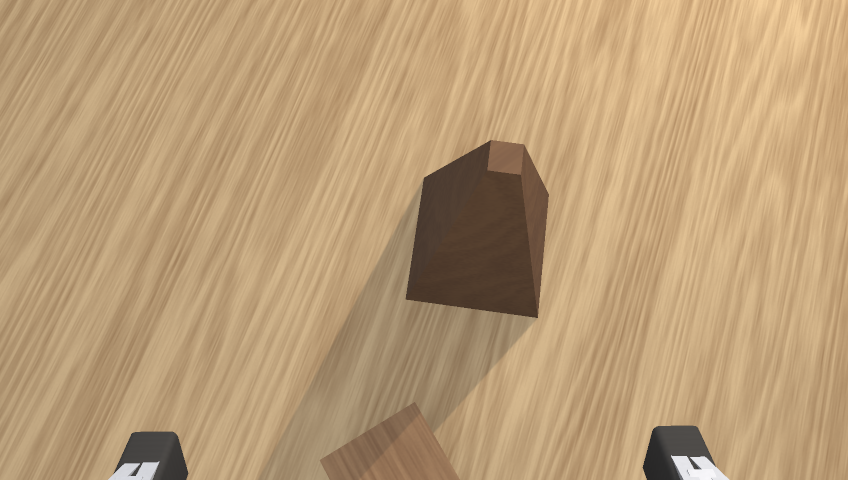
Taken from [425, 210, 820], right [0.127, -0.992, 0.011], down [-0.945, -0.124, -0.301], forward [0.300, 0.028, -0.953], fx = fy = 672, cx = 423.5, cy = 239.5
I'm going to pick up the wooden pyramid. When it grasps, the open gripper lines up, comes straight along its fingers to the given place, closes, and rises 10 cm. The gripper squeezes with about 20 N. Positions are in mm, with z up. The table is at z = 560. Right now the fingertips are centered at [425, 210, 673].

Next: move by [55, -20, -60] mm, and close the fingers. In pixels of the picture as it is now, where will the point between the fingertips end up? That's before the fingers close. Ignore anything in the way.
[500, 278]

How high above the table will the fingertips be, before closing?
53 mm

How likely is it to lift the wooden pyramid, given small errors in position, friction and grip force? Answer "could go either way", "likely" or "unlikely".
unlikely

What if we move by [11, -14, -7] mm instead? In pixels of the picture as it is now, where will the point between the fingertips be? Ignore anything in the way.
[483, 407]

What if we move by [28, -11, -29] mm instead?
[471, 343]

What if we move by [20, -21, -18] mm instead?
[513, 374]

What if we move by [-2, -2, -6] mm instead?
[424, 461]

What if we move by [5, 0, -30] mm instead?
[419, 429]

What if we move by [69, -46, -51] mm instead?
[593, 239]
